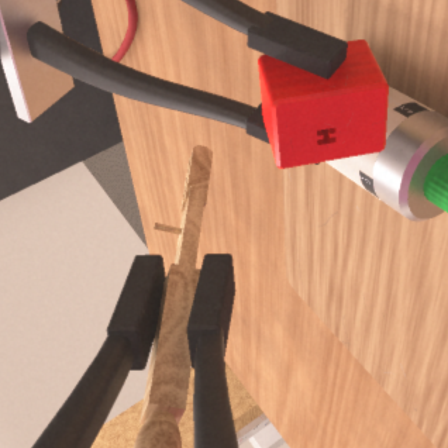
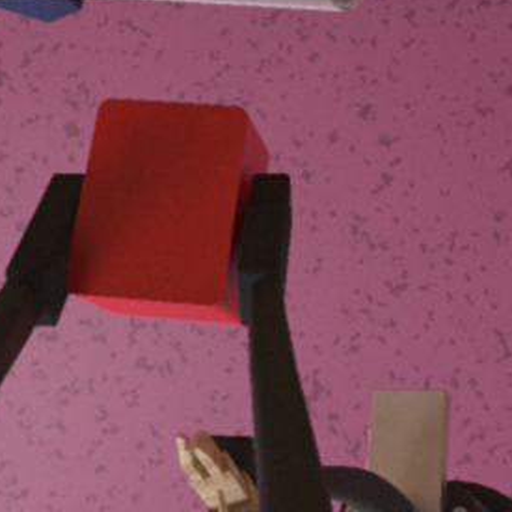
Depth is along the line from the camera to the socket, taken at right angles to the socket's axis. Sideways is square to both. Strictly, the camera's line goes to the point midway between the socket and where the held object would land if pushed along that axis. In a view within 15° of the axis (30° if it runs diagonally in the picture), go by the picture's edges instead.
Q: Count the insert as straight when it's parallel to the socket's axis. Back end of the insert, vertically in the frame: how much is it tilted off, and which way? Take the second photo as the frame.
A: 12°, down
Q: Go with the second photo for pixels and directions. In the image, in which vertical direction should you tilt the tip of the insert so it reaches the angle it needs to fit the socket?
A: Down
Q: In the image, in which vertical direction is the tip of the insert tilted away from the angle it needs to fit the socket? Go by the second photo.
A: Up
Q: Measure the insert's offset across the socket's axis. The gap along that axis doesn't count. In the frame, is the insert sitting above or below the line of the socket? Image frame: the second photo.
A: Below
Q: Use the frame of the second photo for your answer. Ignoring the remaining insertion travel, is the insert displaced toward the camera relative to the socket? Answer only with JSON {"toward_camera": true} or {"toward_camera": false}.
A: {"toward_camera": true}
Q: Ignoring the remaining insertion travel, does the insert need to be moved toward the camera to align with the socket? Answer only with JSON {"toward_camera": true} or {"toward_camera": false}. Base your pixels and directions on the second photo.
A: {"toward_camera": false}
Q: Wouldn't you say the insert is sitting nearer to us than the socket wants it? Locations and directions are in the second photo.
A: Yes
